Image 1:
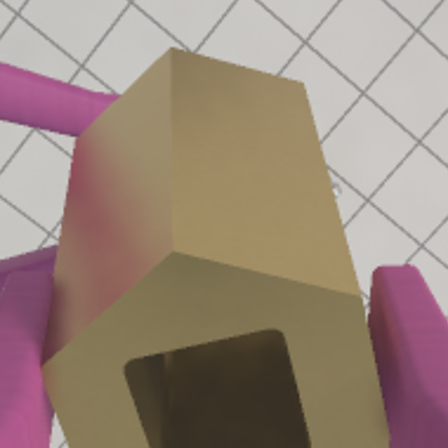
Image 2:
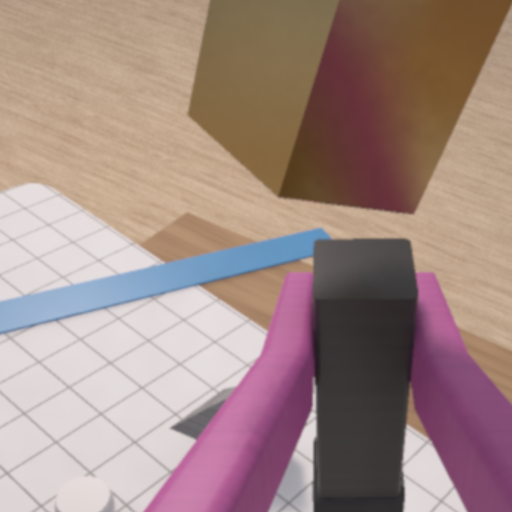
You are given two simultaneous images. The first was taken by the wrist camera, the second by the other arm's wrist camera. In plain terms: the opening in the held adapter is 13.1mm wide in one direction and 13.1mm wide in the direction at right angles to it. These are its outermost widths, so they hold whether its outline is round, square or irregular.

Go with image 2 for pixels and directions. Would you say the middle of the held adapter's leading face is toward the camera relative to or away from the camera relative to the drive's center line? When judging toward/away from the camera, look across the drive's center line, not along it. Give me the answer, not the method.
away
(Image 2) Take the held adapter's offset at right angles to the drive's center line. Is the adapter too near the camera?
No
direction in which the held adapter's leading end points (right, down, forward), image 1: [-0.02, -0.56, 0.83]
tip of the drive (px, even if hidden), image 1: [178, 198]
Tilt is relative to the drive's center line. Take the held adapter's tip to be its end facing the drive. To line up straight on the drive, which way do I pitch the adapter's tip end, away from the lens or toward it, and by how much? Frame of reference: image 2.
Toward the lens, 2°
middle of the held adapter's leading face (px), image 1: [204, 171]
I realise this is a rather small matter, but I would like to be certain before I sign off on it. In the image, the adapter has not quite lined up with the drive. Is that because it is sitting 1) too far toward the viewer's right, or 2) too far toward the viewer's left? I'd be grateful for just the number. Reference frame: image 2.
2
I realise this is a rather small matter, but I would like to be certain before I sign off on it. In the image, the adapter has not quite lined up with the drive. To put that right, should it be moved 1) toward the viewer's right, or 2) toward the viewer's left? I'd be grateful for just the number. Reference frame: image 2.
1
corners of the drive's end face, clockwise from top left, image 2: [313, 238], [410, 238], [419, 298], [312, 299]
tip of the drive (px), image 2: [363, 267]
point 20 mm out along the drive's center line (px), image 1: [184, 223]
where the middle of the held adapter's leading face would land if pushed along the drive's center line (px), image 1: [197, 156]
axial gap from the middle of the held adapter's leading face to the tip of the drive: 16.1 mm
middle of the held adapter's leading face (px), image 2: [319, 138]
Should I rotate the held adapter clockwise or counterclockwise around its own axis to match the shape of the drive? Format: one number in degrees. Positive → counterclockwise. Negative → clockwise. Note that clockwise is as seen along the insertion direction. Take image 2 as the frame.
-14
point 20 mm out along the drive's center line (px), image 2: [368, 116]
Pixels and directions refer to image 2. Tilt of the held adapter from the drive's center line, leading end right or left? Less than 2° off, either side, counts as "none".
left
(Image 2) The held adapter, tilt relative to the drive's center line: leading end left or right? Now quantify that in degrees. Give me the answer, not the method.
18° left
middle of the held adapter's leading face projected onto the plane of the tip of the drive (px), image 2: [321, 255]
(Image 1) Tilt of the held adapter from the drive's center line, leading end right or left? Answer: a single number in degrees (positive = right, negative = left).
1
